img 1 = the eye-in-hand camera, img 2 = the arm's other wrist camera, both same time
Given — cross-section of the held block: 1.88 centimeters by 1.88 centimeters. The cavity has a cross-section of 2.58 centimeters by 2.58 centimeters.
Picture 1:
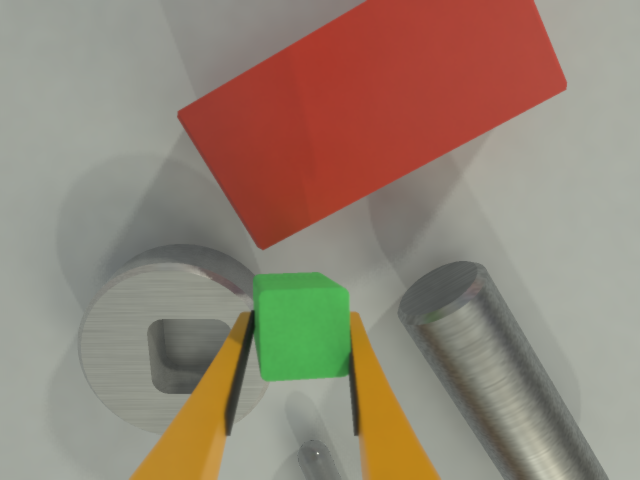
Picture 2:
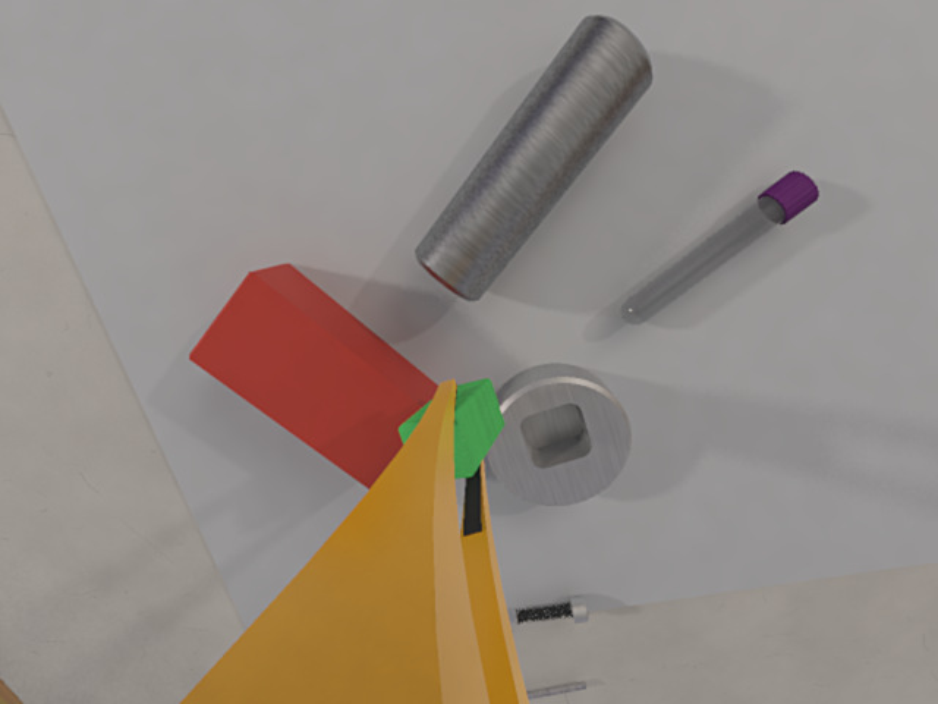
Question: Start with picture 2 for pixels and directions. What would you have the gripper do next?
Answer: Swing the held block's back end 17 degrees right and 7 degrees to the far side, pivoting on its tip. Move the held block 2.9 cm right and 2.8 cm to the far side. Then slide it straight in.

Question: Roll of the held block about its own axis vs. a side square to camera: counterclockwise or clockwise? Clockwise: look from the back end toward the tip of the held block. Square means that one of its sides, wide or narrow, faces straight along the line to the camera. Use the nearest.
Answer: Clockwise
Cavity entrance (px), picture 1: x=191, y=357
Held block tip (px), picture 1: x=289, y=308
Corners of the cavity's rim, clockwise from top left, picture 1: x=145, y=319, x=231, y=319, x=235, y=393, x=153, y=393
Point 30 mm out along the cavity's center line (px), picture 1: x=167, y=415
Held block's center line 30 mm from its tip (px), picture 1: x=302, y=329
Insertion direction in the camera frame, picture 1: [0.00, -0.31, 0.95]
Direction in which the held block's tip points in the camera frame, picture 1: [-0.15, -0.04, 0.99]
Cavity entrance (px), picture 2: x=556, y=436
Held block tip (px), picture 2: x=474, y=407
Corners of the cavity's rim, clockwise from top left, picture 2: x=517, y=419, x=578, y=400, x=594, y=453, x=535, y=471
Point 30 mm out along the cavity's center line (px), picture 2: x=571, y=478
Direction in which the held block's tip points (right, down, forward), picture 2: [0.31, -0.25, 0.92]
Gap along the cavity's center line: 1.8 cm
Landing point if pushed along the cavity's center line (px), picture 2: x=474, y=388
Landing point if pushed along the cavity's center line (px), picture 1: x=292, y=282

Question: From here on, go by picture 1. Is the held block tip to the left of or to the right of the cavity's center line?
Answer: Right
